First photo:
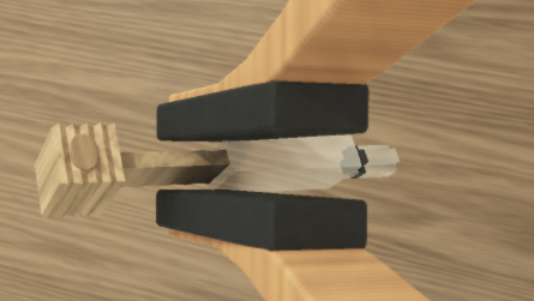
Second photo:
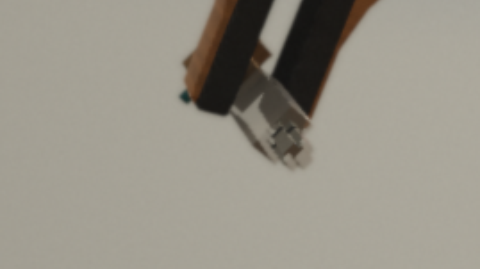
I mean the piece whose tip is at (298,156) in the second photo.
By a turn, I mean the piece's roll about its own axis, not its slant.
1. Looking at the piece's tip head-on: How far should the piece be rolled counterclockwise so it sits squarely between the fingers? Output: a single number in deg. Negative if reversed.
24.6
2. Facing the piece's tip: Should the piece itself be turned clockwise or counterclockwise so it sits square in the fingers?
counterclockwise
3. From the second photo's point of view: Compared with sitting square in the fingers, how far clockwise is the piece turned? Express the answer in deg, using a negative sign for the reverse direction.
24.6
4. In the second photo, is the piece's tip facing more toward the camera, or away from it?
toward
